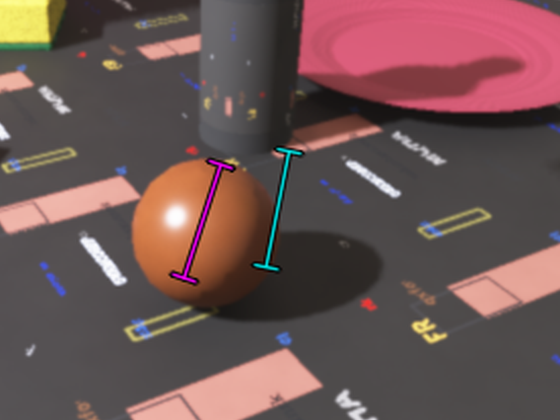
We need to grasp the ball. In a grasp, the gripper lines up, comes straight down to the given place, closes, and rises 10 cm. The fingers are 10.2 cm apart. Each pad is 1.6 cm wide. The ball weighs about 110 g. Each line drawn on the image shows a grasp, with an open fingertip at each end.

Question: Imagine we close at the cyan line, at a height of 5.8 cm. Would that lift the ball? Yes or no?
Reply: No
